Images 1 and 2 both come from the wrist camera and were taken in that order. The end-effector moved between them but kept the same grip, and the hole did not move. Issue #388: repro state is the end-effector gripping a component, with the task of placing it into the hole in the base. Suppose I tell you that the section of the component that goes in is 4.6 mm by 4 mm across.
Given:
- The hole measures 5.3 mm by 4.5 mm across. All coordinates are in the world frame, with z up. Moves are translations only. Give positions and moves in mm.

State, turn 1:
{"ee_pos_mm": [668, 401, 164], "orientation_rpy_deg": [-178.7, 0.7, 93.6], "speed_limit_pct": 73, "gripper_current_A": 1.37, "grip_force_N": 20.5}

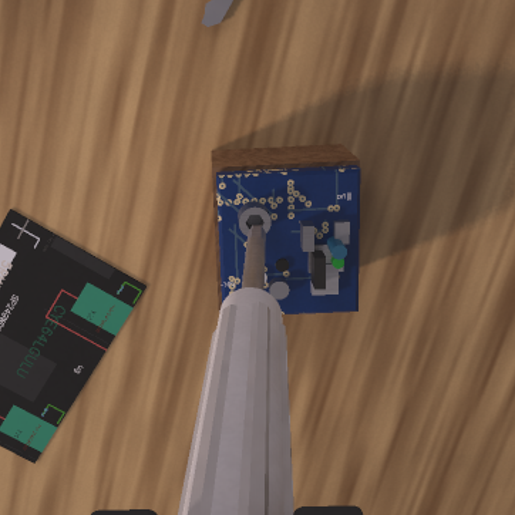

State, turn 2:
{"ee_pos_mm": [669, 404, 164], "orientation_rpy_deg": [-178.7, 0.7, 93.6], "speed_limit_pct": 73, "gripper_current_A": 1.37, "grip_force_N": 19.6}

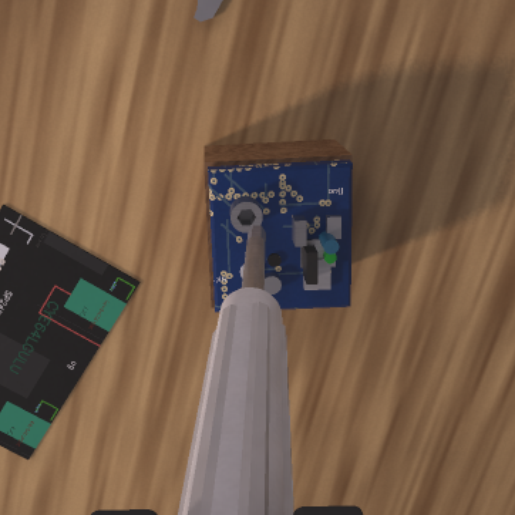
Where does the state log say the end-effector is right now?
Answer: [669, 404, 164]
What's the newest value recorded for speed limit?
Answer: 73%
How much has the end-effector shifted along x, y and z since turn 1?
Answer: [1, 3, 0]
